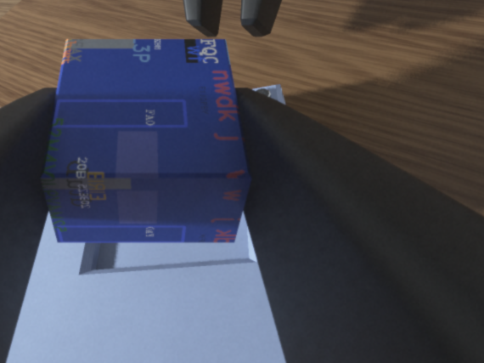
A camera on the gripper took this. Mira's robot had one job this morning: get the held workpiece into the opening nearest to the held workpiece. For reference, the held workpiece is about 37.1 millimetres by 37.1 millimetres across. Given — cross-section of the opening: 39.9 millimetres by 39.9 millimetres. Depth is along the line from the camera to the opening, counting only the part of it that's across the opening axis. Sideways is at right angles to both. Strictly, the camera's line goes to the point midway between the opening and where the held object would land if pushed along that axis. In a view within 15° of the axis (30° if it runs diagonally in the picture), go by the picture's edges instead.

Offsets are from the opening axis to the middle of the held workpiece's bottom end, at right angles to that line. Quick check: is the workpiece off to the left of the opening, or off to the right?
It's off to the left.

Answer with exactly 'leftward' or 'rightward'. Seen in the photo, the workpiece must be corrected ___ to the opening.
rightward

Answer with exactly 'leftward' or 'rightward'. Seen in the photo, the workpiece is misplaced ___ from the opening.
leftward

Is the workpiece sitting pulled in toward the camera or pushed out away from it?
Pulled in toward the camera, 4.6 mm.

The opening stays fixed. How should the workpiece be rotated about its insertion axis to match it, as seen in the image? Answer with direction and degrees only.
clockwise 5 degrees

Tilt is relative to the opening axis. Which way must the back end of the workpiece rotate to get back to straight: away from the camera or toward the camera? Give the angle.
Away from the camera, 12°

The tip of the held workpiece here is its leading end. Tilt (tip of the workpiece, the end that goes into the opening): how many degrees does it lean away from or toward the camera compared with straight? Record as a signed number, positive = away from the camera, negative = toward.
12°

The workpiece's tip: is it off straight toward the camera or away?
Away, by 12°.

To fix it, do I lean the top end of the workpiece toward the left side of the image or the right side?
Left side

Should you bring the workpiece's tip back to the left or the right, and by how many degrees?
The right, 17°

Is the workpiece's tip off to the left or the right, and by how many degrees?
The left, 17°
